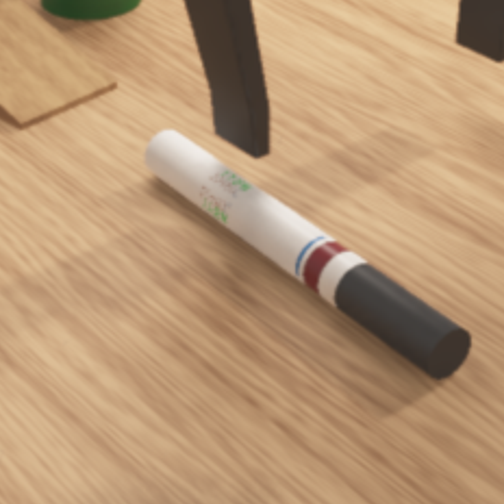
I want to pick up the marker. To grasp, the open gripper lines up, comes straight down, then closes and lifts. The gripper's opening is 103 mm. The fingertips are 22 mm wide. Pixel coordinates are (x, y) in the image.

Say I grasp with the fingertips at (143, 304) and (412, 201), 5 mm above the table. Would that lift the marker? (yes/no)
yes
